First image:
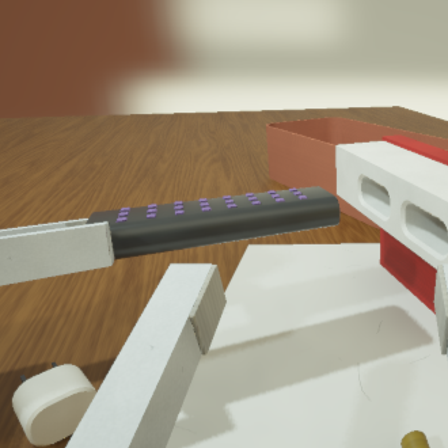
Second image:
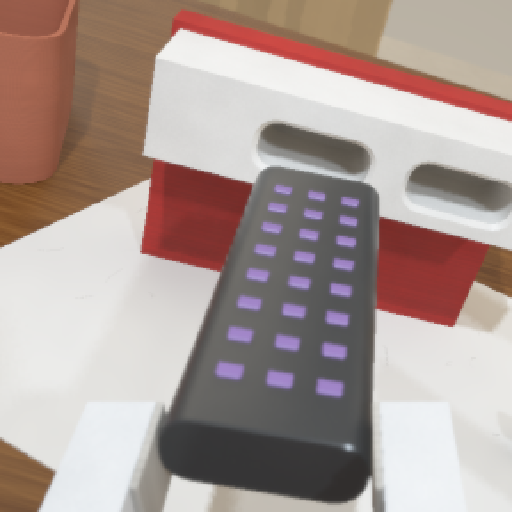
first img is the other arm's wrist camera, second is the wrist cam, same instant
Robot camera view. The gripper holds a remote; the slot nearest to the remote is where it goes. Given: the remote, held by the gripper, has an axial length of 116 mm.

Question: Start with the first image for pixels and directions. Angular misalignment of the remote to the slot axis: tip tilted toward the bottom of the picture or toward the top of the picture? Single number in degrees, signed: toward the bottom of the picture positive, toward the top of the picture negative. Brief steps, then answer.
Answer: Tip at [328, 204]
50 mm back along its center line: [237, 216]
If it were straight, that would be at [237, 218]
The difference has a component of 1.2 px toward the top of the picture
At about 1.92 px/mm, that's 1.2 / 1.92 = 0.6 mm
Its back end leans asin(0.6 / 50) = 1° that way, so its tip points toward the bottom of the picture
Answer: +1
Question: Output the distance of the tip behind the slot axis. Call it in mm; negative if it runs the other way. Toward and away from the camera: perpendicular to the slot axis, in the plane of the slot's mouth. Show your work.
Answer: The first image: tip at [328, 204], slot at [372, 196]
The second image: tip at [317, 196], slot at [313, 157]
Let g be the gap along the axis, d the offset away from the first image's camera, and s the offset downward in the first image
s ≈ 0.9 mm
In the first image it looks 25.8 mm out along the axis: 0.91 g + 0.42 d = 25.8
In the second image it looks 2.9 mm across the axis (right is positive): -0.97 d + 0.24 s = 2.9
Solving: g = 29.6 mm, d = -2.8 mm
Answer: -2.8
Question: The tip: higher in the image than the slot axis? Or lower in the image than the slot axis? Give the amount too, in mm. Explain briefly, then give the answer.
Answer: Tip at [328, 204], slot at [372, 196]
Gap along the axis ≈ 29.8 mm
Pushed straight in, it lands at [375, 197]
Its miss has a component of 1.5 px toward the bottom of the picture
Scale that way ≈ 1.66 px/mm
Offset = 1.5 / 1.66 = 0.9 mm
Answer: lower, 0.9 mm
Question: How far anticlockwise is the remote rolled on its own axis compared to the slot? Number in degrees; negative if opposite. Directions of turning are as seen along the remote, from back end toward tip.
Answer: +5
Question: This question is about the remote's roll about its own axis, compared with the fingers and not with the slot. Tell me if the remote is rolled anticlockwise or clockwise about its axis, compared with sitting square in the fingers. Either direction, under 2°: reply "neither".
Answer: clockwise
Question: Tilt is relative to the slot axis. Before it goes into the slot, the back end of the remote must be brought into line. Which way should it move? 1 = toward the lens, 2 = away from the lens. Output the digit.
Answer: 1
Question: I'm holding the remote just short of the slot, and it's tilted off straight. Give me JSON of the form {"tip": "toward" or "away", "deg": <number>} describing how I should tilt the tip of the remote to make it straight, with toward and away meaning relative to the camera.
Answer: {"tip": "away", "deg": 2}
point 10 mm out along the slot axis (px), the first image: [357, 198]
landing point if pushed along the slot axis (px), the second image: [321, 159]
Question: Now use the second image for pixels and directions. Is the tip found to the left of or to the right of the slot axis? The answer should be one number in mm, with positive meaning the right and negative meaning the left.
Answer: +2.9
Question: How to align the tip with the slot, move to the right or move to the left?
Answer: left
